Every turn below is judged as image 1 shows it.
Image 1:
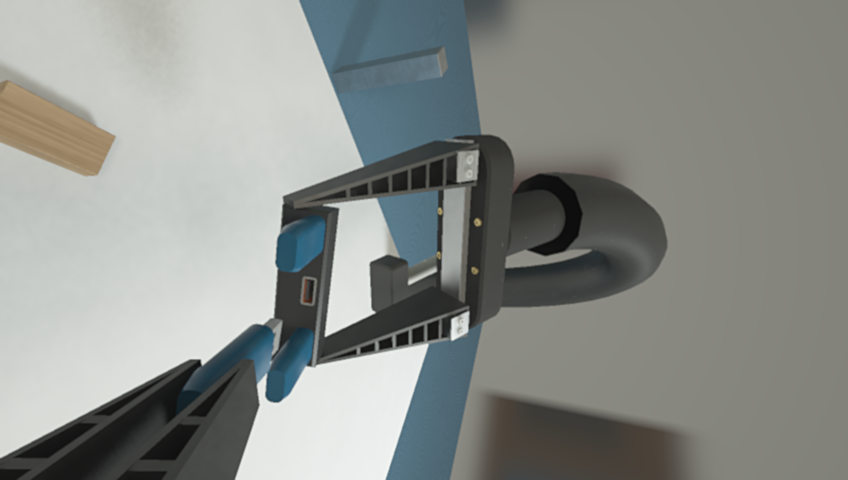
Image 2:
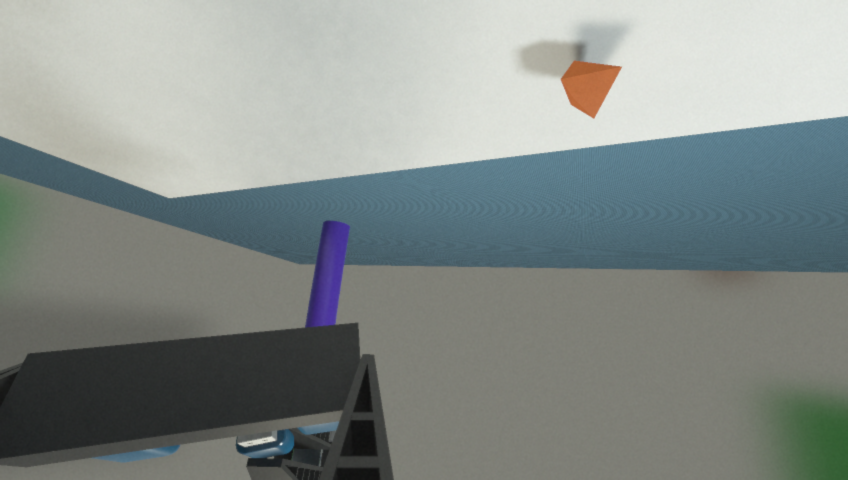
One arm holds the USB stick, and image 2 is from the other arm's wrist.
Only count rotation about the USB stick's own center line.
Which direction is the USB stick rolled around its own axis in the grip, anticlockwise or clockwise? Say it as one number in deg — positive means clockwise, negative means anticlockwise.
13
